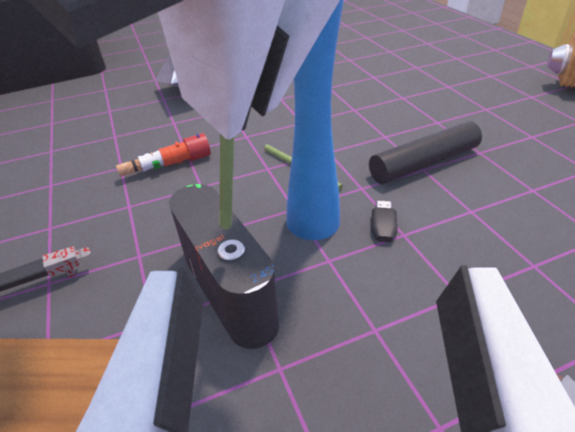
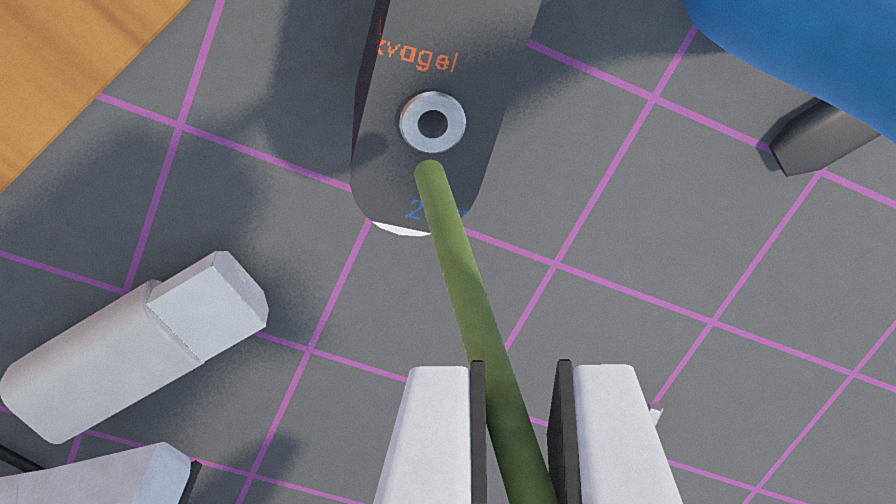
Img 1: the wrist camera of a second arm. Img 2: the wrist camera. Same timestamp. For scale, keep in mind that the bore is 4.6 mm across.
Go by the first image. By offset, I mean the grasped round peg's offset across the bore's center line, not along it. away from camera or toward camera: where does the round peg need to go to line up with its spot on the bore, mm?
away from camera, 1.9 mm

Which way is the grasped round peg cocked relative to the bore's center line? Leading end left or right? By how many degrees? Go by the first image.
left, 9°

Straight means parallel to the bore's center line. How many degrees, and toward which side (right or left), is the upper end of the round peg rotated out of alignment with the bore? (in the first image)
9° to the right
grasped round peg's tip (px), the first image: [225, 224]
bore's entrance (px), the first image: [230, 248]
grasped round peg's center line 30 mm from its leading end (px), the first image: [226, 148]
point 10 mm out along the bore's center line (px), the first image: [227, 228]
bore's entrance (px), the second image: [432, 124]
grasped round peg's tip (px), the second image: [428, 172]
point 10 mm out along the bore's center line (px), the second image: [436, 151]
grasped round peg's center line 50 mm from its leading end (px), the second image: [517, 450]
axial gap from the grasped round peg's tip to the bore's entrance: 13.7 mm
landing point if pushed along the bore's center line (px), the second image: [424, 133]
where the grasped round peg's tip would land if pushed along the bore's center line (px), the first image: [230, 252]
